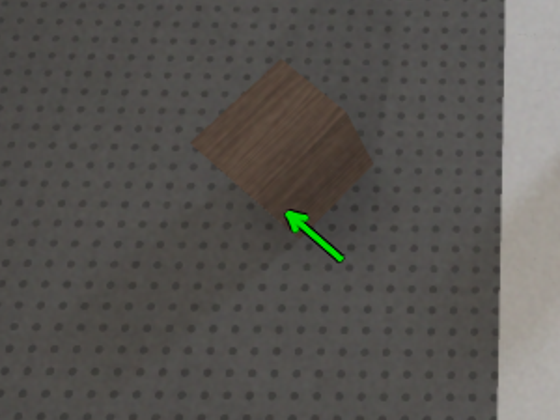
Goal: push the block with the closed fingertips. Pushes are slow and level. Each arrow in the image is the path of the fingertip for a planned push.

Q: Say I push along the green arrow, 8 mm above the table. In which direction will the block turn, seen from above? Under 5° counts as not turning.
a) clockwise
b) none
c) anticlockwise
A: a
